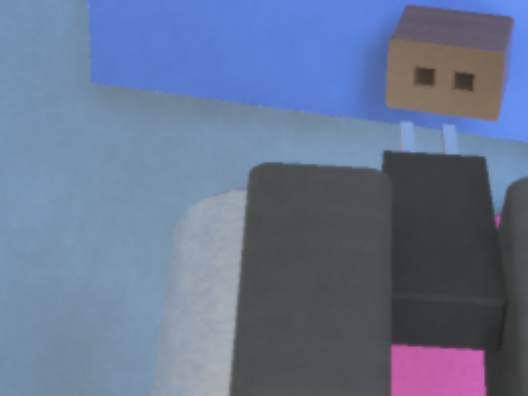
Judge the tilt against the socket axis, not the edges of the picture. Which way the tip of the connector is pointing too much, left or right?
It points too much to the left.
